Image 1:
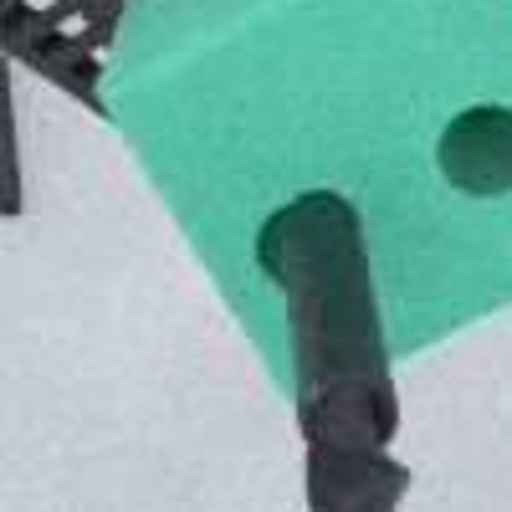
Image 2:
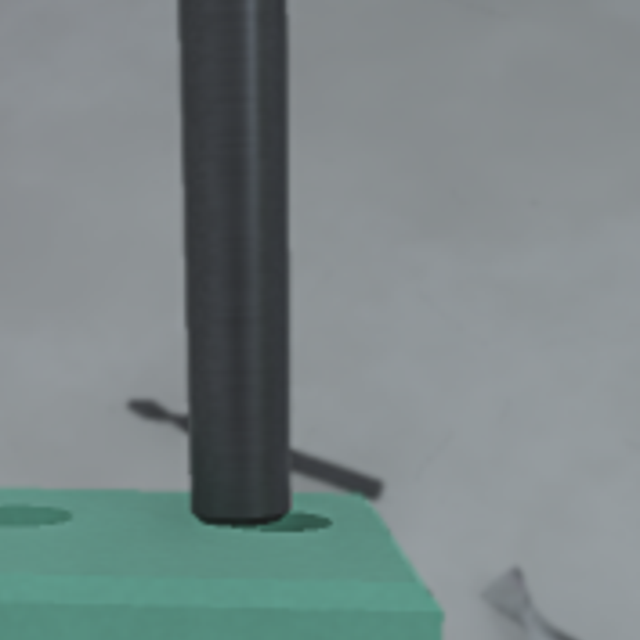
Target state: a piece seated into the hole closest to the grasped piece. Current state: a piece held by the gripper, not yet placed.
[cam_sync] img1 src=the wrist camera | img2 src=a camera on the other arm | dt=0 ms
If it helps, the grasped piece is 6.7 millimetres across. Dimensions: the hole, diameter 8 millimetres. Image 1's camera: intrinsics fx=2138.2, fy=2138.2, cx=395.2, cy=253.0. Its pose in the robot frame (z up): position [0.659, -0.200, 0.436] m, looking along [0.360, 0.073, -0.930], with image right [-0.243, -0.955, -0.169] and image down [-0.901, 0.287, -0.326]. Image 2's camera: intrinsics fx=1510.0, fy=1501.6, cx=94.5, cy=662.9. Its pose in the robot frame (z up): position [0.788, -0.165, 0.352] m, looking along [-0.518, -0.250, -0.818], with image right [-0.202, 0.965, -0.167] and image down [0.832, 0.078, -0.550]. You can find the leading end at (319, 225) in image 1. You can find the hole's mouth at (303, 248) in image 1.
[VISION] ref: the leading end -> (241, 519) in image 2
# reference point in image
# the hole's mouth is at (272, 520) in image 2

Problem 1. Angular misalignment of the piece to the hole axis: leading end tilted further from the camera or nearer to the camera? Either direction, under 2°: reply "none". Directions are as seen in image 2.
none
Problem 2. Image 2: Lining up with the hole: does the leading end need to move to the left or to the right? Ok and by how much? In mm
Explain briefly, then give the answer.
Leading end at (241, 519), hole at (272, 520)
Gap along the axis ≈ 0.2 mm
Pushed straight in, it lands at (240, 523)
Its miss has a component of 31.7 px to the left
Scale that way ≈ 15.12 px/mm
Offset = 31.7 / 15.12 = 2.1 mm
Final answer: right, 2.1 mm
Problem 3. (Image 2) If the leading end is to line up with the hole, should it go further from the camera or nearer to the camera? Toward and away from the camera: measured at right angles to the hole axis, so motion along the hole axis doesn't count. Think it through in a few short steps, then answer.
Image 2: leading end at (241, 519), hole at (272, 520)
Image 1: leading end at (319, 225), hole at (303, 248)
Let g be the gap along the axis, d the offset away from image 2's camera, and s the offset to the right in image 2
s ≈ -2.1 mm
In image 2 it looks 0.0 mm out along the axis: 0.98 g + 0.18 d = 0.0
In image 1 it looks -1.9 mm out along the axis: 0.35 g + 0.83 d + 0.44 s = -1.9
Solving: g = 0.2 mm, d = -1.3 mm
Final answer: further
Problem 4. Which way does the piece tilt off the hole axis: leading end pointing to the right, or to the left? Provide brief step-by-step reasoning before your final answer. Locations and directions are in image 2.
Leading end at (241, 519)
20 mm back along its center line: (235, 205)
If it were straight, that would be at (252, 205)
The difference has a component of 16.2 px to the left
At about 16.03 px/mm, that's 16.2 / 16.03 = 1.0 mm
Its tail end leans asin(1.0 / 20) = 3° that way, so its leading end points to the right
Final answer: right
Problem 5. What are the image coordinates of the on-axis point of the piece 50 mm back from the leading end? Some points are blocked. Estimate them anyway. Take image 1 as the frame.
(360, 495)
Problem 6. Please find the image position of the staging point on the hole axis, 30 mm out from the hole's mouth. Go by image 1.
(300, 397)
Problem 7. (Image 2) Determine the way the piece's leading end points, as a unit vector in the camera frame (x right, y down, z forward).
[0.04, 0.97, 0.25]
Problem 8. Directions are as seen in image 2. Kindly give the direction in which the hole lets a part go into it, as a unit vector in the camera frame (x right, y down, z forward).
[-0.01, 0.96, 0.27]
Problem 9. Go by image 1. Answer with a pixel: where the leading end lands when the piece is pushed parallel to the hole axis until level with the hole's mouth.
(319, 224)
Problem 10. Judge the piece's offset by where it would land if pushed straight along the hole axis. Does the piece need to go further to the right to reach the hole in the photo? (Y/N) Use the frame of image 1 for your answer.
N
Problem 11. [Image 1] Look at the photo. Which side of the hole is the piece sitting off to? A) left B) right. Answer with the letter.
B
